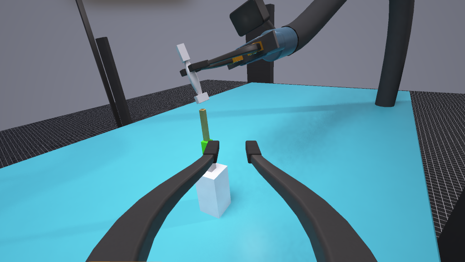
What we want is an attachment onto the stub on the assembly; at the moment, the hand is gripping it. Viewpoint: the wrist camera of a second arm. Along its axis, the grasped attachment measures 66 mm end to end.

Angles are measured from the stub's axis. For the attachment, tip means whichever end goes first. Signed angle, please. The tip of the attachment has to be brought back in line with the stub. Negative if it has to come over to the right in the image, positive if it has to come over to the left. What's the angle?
15°
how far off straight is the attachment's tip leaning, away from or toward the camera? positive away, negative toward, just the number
-11°
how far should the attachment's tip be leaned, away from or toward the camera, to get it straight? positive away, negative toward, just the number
+11°
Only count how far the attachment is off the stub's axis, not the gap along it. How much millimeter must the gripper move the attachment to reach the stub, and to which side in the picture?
2.2 mm to the left
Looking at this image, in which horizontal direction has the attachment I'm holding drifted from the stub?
To the right.
